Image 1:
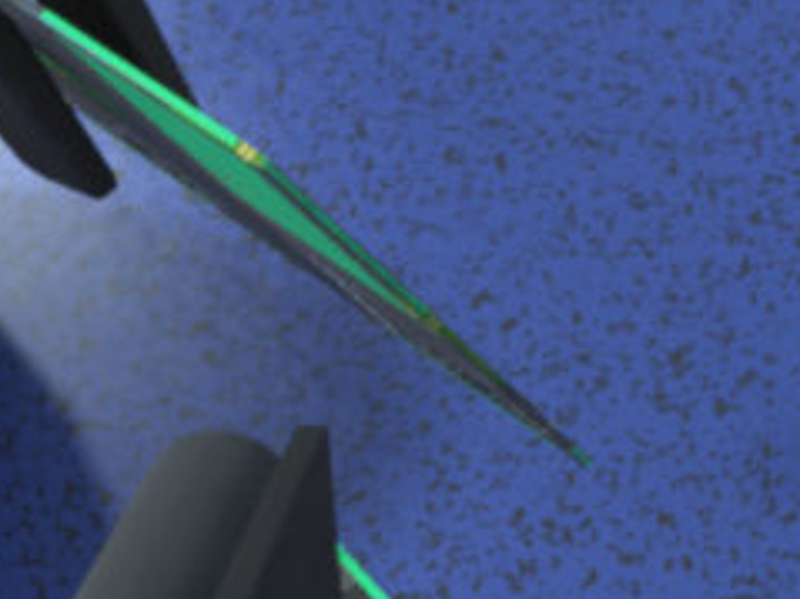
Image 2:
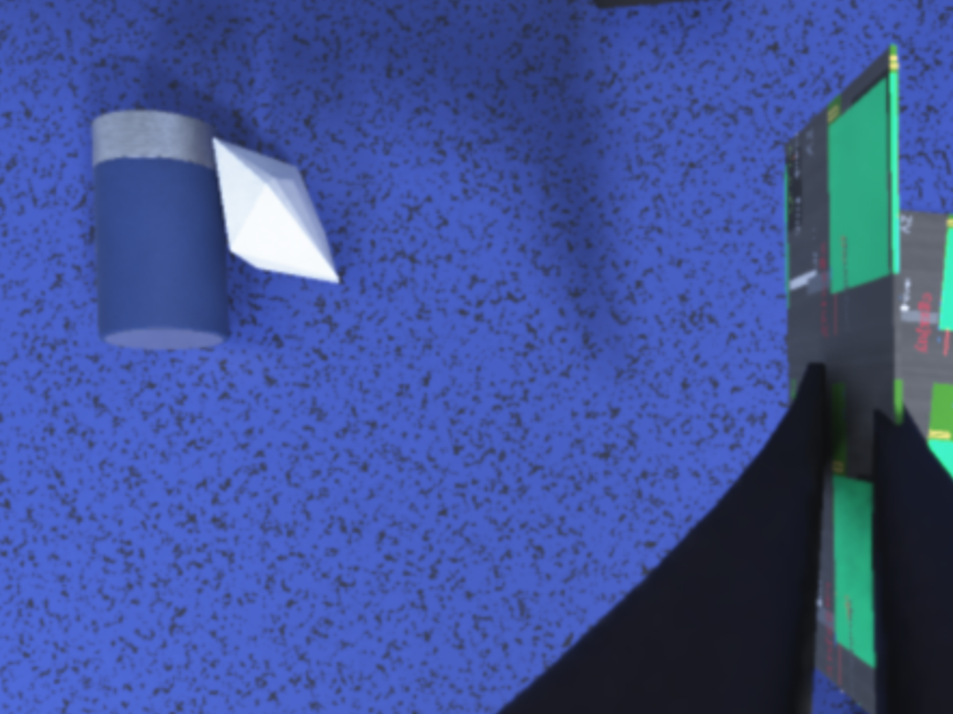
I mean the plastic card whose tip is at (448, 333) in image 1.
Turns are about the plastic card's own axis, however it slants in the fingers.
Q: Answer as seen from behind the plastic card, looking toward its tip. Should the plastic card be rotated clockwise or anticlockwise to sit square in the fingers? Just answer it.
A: Anticlockwise
